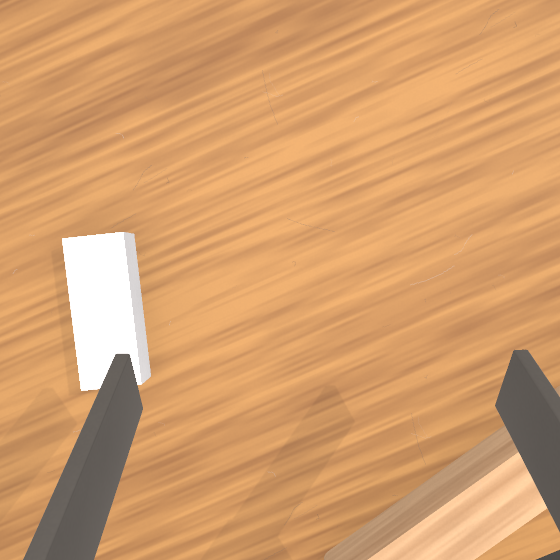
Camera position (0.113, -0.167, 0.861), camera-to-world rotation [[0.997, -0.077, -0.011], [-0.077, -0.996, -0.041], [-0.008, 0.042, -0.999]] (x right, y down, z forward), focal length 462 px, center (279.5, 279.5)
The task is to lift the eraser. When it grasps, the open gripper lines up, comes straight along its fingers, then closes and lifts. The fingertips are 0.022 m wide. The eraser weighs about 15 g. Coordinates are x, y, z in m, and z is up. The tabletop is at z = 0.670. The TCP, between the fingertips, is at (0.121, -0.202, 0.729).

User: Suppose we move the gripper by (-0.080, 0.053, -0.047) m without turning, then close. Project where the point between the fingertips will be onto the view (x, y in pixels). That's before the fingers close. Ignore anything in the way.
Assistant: (94, 228)

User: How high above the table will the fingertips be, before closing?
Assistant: 0.012 m

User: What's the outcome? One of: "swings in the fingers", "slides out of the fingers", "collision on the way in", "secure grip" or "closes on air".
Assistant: secure grip

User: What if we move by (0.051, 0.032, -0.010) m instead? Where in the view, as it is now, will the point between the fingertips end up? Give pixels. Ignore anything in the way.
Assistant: (477, 255)

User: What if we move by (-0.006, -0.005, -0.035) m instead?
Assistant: (297, 369)
